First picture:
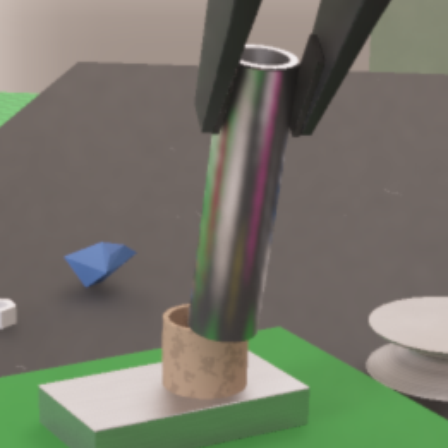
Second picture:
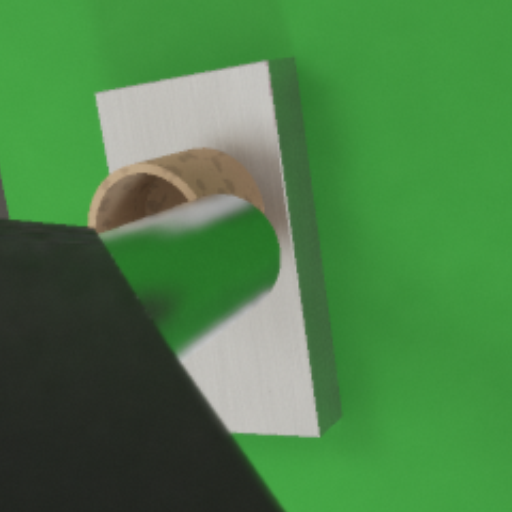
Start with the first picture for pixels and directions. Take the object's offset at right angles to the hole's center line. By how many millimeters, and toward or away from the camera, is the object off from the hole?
19 mm toward the camera.

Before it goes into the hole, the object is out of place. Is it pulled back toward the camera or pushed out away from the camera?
Pulled back

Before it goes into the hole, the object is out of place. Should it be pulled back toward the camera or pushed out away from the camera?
Pushed out

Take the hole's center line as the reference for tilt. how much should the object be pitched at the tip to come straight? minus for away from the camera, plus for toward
+7.2°

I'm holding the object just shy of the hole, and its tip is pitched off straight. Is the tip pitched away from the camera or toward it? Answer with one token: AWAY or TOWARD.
AWAY

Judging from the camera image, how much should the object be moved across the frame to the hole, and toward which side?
6 mm toward the left

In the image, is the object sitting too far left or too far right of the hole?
Right

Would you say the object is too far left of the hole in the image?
No

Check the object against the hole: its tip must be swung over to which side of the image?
Right

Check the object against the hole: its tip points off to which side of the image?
Left
